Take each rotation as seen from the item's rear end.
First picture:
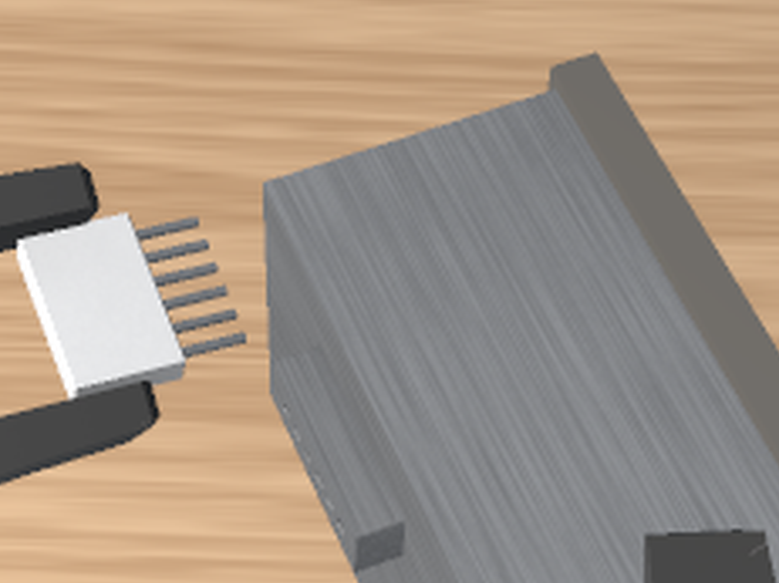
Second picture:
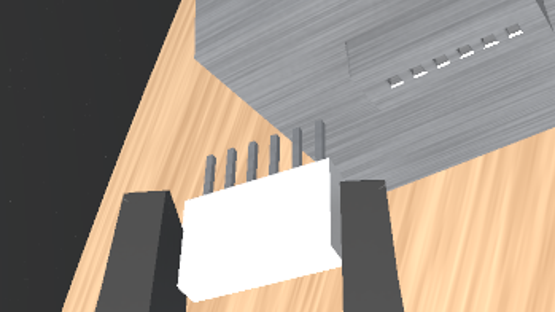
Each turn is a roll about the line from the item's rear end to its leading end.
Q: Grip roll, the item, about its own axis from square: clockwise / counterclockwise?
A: counterclockwise
